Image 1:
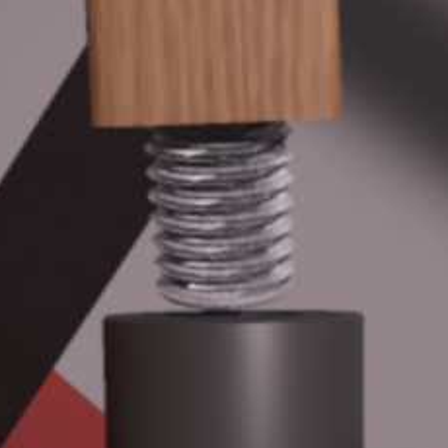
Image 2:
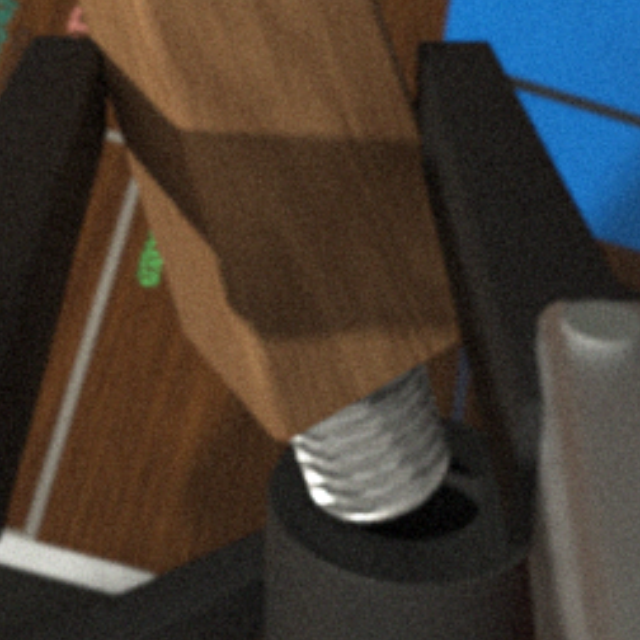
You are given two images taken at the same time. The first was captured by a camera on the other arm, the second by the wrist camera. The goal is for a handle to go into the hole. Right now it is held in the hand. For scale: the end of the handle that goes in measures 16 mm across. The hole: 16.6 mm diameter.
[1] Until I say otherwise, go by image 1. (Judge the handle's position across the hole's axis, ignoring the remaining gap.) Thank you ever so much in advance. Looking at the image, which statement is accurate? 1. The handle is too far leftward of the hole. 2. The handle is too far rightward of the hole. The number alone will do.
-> 1
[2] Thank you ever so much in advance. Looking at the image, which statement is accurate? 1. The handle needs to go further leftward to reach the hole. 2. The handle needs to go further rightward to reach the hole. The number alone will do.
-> 2
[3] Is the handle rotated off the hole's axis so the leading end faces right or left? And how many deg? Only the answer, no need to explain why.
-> Right, 2°
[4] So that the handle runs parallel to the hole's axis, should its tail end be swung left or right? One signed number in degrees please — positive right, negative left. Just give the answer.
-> 2
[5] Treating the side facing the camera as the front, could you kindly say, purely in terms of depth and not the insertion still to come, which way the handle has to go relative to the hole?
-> Toward the back
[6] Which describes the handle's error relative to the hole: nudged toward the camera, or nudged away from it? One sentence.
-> It's nudged toward the camera.
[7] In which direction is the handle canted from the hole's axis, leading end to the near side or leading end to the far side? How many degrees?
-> Far side, 18°
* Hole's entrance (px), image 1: (233, 314)
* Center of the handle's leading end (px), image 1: (225, 287)
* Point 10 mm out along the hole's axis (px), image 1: (232, 226)
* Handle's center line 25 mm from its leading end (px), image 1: (214, 56)
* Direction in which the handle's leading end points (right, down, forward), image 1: [0.04, 0.89, 0.45]
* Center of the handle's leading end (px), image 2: (380, 469)
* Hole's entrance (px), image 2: (406, 490)
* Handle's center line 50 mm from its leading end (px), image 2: (247, 76)
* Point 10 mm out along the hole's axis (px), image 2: (410, 412)
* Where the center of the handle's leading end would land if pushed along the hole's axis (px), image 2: (379, 493)
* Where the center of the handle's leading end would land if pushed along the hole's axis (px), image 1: (225, 315)
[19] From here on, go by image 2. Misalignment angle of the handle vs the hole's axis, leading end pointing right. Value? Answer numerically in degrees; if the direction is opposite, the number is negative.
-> 16
